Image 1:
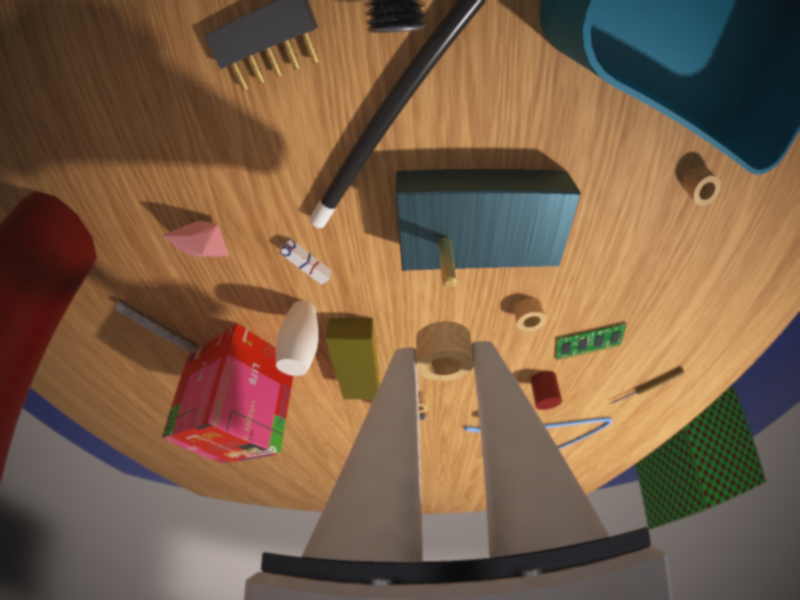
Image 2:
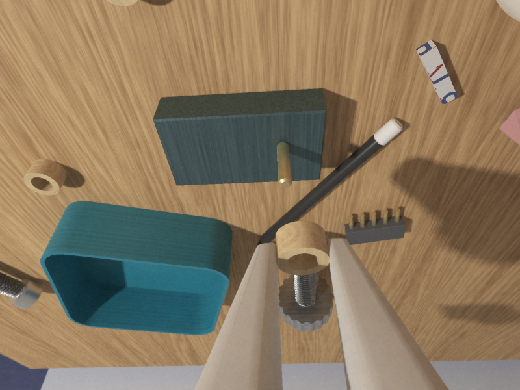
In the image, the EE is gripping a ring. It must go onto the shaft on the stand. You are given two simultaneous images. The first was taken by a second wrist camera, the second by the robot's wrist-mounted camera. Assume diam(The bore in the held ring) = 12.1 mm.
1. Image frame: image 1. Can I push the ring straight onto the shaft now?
Not yet. Move the ring 4.5 mm to the right. Then push it straight on.
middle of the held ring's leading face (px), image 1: (443, 337)
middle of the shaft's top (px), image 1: (449, 284)
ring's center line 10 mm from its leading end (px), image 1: (444, 361)
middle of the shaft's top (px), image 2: (285, 184)
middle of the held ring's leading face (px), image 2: (300, 235)
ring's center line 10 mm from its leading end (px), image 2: (302, 257)
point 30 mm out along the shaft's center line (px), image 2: (288, 239)
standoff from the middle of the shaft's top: 27.3 mm
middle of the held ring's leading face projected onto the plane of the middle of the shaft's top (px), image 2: (295, 185)
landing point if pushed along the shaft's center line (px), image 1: (438, 282)
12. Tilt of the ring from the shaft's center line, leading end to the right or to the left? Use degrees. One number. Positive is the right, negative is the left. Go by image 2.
-1
